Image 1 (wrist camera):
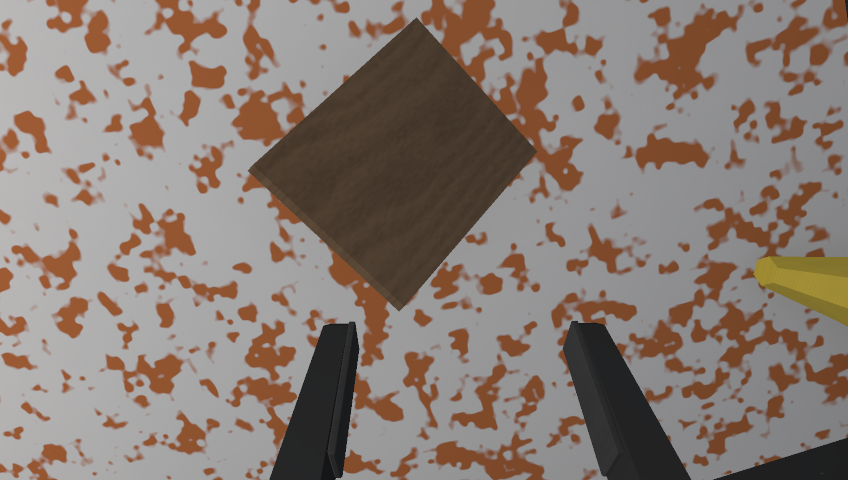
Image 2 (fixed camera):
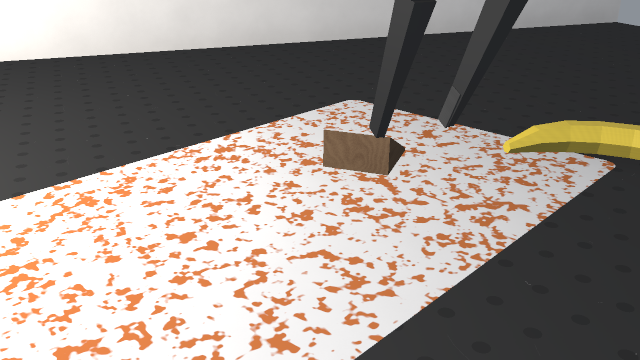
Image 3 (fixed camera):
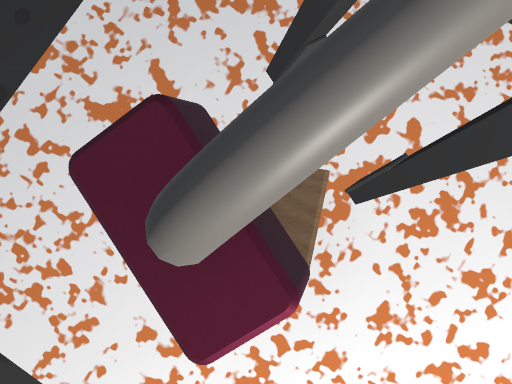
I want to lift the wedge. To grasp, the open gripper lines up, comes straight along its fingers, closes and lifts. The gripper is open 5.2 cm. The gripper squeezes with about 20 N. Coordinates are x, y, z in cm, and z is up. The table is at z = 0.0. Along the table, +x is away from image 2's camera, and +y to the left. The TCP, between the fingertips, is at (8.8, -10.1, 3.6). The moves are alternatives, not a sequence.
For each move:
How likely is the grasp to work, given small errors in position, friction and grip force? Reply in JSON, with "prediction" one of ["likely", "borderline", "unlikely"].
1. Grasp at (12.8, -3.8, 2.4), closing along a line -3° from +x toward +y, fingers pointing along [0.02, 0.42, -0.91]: {"prediction": "unlikely"}
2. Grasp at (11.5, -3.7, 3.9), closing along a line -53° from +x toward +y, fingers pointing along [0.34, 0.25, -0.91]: {"prediction": "unlikely"}
